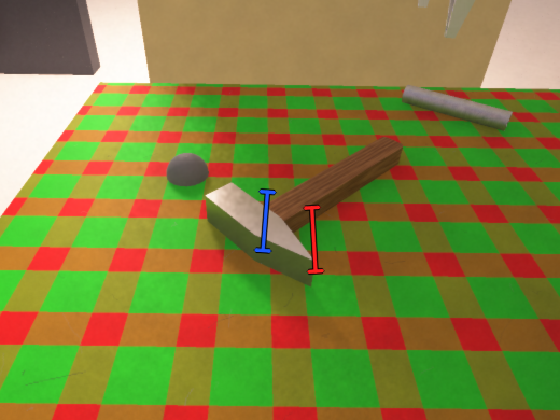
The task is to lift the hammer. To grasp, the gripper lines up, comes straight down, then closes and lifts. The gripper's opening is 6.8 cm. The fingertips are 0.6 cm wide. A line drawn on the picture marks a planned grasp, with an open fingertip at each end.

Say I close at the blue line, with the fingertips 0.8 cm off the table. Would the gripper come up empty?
Yes
